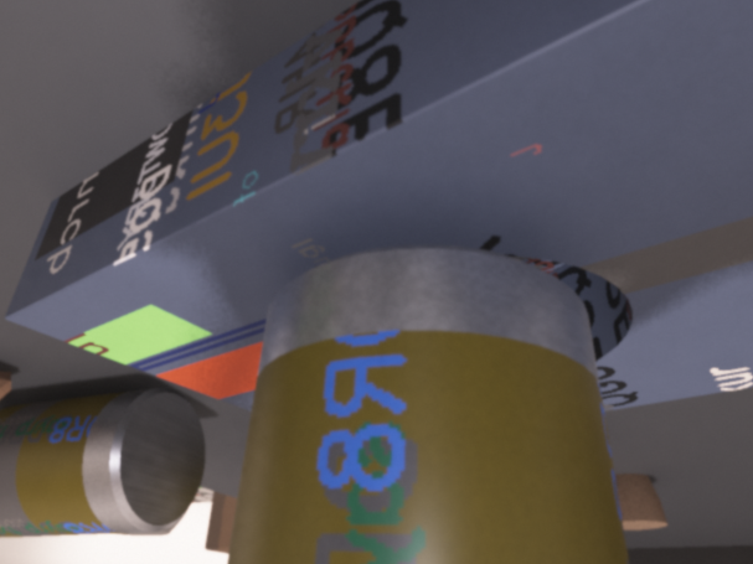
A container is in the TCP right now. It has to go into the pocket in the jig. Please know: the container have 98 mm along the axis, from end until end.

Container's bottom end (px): (424, 324)
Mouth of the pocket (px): (474, 338)
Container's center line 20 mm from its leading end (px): (423, 450)
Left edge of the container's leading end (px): (287, 327)
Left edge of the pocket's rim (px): (329, 343)
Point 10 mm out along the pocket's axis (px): (477, 388)
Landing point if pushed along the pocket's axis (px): (423, 294)
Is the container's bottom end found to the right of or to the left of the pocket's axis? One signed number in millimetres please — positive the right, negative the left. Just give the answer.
-8.5
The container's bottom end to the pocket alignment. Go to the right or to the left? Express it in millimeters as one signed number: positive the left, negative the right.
-8.5
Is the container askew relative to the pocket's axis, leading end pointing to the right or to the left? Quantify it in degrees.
1 degree right
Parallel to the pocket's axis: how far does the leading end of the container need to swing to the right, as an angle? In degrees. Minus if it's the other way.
-1
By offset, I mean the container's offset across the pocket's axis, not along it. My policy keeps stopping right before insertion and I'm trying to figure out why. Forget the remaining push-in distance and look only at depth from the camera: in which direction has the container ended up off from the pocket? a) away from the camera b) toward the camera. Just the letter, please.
b
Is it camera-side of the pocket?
Yes.
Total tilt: 1 degree
